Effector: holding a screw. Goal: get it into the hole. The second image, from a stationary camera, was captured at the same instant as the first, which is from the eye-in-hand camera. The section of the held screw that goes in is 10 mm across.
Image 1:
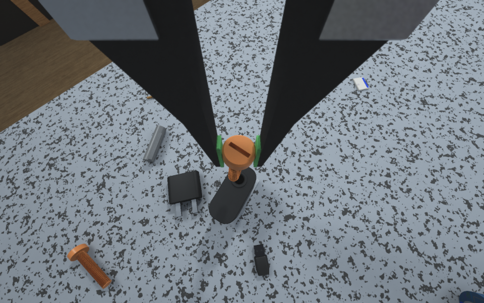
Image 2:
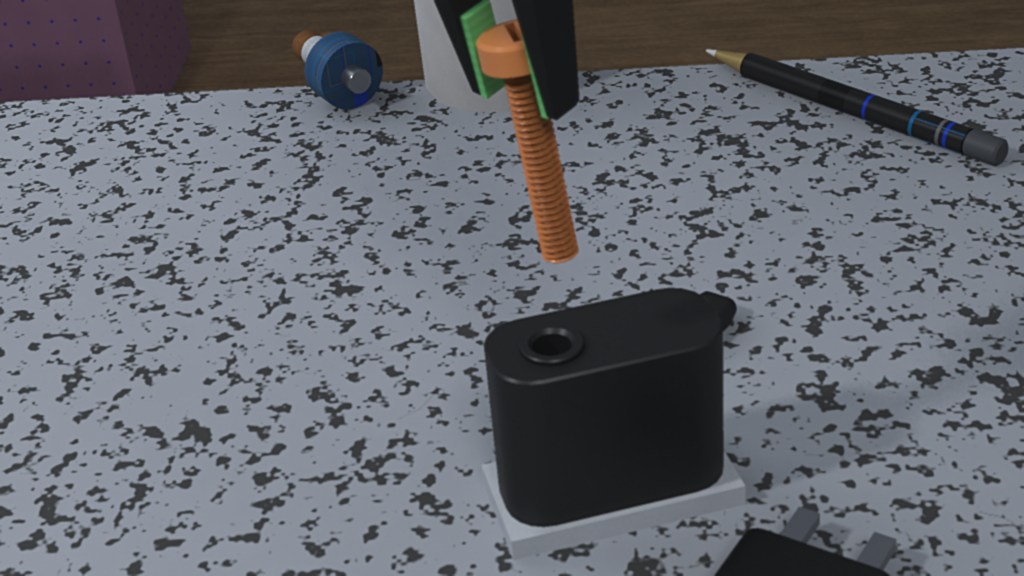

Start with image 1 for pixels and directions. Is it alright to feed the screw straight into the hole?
Not yet. Swing the screw's rear end 8 deg left and 2 deg toward the bottom of the picture, pivoting on its leading end. Shift the screw 3.7 mm right and 2.3 mm toward the top of the picture. Then push it straight in.
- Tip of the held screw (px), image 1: (233, 176)
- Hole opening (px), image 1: (239, 179)
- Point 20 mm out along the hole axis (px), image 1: (238, 175)
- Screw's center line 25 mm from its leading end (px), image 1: (235, 168)
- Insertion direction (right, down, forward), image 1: [0.05, 0.32, 0.95]
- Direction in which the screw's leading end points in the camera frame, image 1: [-0.08, 0.35, 0.93]
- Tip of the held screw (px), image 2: (560, 254)
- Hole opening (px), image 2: (551, 341)
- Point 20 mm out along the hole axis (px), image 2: (546, 280)
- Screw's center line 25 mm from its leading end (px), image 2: (542, 169)
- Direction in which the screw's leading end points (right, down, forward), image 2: [0.20, 0.85, 0.49]
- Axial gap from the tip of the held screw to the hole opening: 28.3 mm
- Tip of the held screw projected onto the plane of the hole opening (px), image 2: (567, 342)
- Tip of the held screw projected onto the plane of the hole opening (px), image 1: (235, 181)

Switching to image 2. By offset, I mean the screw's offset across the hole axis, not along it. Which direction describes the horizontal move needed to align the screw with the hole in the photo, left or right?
Left

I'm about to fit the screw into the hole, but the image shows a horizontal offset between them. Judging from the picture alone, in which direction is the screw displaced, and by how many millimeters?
Right, 4.2 mm.

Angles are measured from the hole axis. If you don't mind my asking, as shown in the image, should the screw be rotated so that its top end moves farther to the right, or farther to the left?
Its top end should move 7° farther to the right.

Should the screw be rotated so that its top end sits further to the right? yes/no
yes
